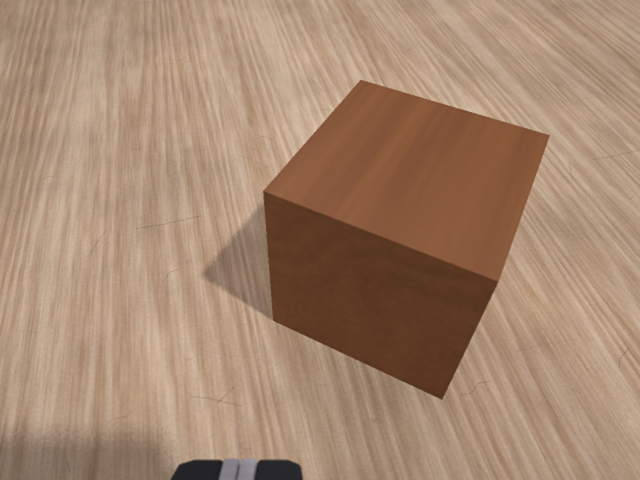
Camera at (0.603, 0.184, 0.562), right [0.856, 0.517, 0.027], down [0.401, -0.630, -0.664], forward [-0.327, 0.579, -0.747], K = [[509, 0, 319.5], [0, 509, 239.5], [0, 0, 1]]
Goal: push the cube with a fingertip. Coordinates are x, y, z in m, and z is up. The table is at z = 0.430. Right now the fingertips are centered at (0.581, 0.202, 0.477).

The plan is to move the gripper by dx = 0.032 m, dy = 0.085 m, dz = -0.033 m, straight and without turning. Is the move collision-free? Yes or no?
No
